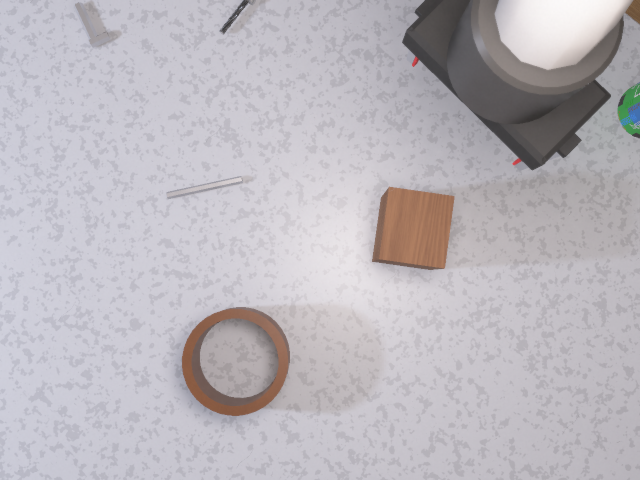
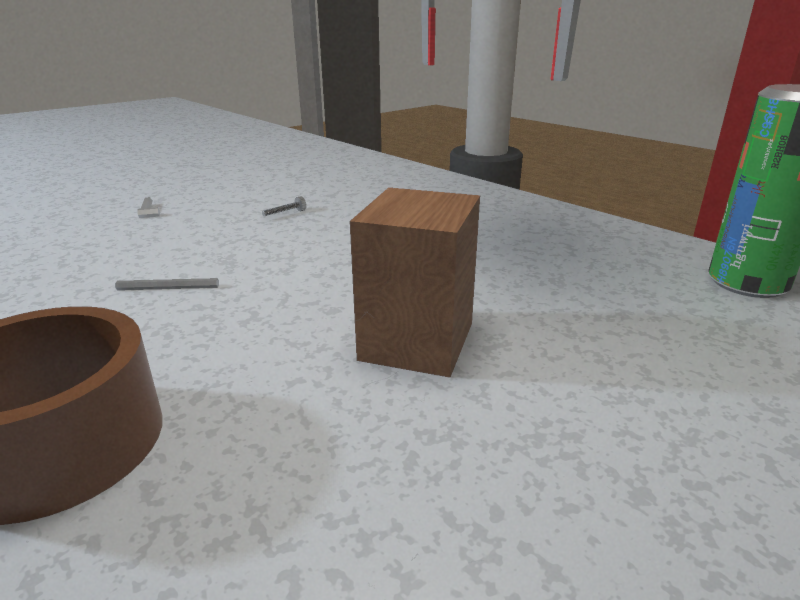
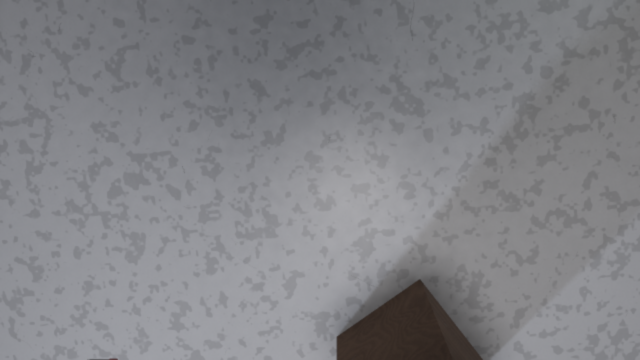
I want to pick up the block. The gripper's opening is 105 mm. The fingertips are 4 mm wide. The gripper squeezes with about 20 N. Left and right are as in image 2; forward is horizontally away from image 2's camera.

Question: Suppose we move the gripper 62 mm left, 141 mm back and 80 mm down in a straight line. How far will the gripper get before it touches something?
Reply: All the way
